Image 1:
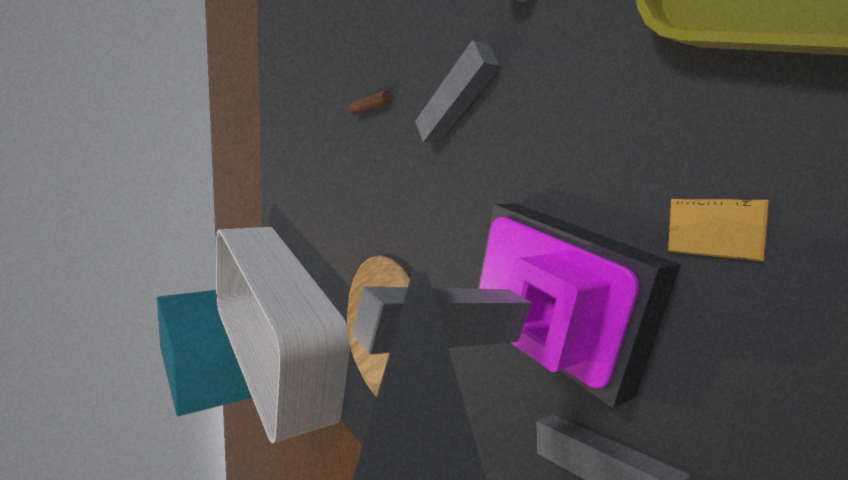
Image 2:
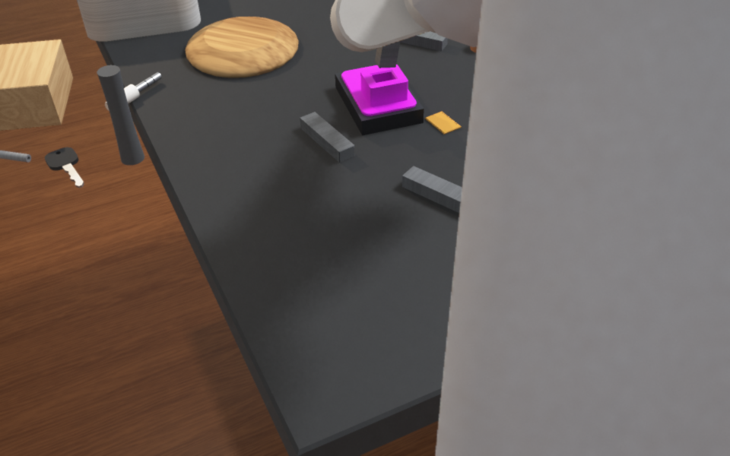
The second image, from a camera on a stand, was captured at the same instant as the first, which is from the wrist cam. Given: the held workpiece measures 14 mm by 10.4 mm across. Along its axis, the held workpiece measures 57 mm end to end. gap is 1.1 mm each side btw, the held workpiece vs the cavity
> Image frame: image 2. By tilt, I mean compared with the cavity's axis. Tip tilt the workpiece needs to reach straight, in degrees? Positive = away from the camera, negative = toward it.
+2.6°

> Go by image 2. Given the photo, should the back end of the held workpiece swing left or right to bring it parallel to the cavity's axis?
left

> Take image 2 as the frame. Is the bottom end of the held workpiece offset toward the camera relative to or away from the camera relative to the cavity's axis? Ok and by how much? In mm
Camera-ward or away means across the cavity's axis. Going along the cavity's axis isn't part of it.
away, 0.3 mm
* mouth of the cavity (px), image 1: [534, 313]
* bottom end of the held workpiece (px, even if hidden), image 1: [514, 315]
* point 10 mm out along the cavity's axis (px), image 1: [513, 317]
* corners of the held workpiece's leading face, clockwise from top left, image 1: [510, 291], [531, 303], [518, 340], [498, 326]
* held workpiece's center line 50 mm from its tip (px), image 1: [387, 319]
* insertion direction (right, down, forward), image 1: [0.83, -0.07, 0.55]
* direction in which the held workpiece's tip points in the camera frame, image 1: [0.80, 0.07, 0.60]
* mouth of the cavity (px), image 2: [384, 76]
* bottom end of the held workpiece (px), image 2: [385, 64]
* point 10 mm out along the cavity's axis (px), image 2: [384, 64]
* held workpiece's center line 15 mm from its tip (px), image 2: [388, 47]
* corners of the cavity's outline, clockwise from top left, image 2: [371, 73], [391, 70], [396, 78], [376, 81]
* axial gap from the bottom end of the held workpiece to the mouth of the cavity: 9.8 mm
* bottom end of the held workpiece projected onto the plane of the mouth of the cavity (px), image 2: [385, 75]
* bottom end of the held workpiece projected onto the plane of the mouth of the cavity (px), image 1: [534, 310]

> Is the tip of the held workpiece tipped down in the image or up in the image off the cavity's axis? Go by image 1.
down

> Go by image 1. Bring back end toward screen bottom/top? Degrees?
Toward screen bottom, 7.0°

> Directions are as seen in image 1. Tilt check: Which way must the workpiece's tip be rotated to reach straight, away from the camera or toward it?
The tip must be rotated 5.5° toward the camera.

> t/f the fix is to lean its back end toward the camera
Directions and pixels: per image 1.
false
